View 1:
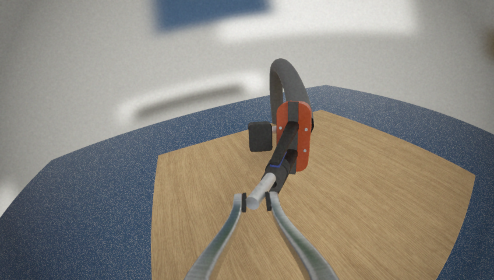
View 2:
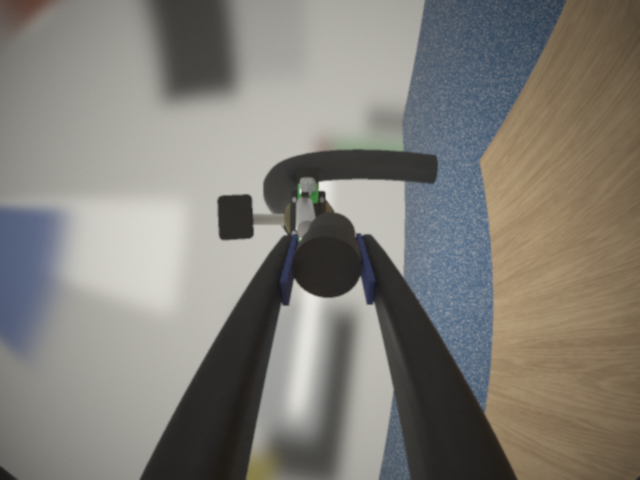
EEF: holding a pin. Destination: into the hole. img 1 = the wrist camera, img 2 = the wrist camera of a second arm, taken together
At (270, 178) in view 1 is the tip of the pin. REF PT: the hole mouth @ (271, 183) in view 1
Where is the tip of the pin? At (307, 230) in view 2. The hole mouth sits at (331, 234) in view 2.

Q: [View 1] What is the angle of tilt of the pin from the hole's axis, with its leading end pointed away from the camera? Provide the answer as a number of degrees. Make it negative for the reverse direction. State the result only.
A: 9
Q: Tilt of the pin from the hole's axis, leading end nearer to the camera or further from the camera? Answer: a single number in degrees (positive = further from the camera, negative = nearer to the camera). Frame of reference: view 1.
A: 9
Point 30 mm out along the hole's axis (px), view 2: (334, 214)
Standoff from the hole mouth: 8.4 mm
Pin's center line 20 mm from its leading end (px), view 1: (263, 188)
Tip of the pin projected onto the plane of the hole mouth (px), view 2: (304, 237)
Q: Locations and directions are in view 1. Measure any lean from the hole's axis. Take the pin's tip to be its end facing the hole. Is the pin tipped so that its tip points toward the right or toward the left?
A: Its tip points toward the right.
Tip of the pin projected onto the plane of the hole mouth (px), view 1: (272, 172)
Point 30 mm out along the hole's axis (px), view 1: (261, 204)
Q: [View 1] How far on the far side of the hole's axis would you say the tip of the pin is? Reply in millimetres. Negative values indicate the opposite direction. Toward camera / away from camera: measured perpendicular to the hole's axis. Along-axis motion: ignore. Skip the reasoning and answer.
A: -12.1
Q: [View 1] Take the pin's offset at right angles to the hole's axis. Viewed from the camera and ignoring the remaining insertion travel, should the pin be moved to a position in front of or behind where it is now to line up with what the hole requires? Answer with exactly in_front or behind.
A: behind
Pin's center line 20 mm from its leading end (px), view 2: (305, 216)
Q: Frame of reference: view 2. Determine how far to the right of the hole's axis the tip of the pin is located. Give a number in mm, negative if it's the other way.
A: -11.6
